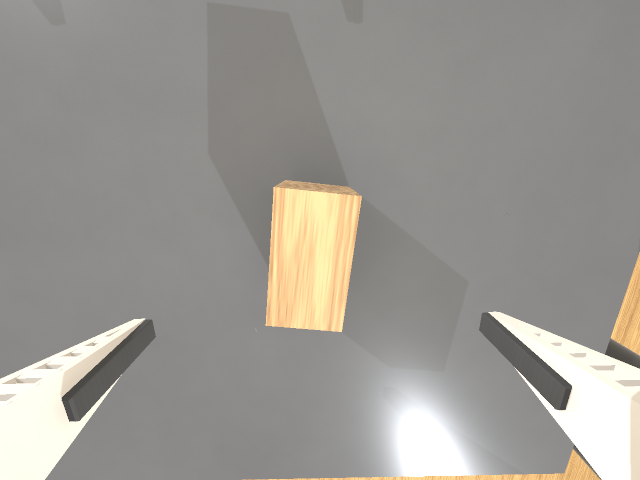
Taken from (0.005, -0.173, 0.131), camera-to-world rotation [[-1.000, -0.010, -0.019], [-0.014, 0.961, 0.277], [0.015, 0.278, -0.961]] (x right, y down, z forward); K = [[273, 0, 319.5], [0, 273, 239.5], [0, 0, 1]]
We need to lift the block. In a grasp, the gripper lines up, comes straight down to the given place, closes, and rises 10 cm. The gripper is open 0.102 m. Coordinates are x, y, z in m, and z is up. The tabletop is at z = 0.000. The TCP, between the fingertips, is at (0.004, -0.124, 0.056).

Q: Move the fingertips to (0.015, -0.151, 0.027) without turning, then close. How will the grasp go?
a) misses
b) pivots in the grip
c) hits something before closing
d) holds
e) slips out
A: d

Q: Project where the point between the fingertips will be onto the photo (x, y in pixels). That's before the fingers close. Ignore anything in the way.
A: (288, 219)

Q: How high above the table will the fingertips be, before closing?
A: 0.027 m

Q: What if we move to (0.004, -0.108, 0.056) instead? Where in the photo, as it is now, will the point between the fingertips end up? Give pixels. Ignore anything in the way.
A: (317, 365)
